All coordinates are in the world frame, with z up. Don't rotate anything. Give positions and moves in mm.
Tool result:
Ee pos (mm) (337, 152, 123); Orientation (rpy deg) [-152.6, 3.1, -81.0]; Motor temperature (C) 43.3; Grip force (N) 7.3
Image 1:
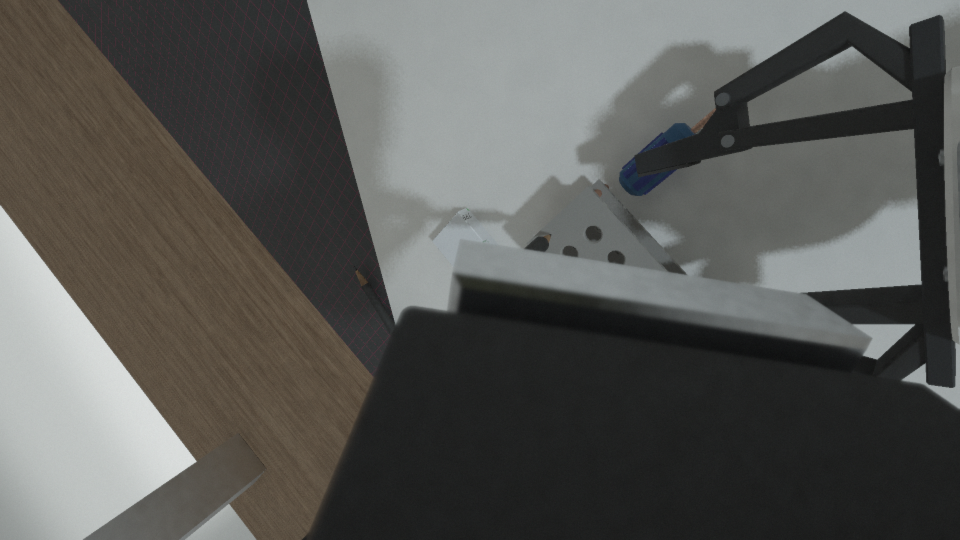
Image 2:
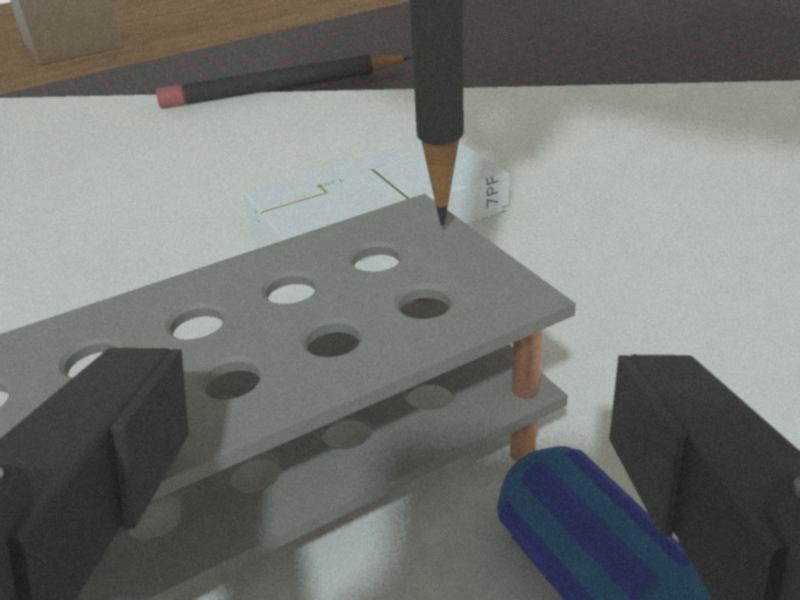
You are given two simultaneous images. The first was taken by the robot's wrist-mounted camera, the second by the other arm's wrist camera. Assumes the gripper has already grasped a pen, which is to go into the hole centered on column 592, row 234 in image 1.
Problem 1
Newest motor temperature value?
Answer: 43.3 C
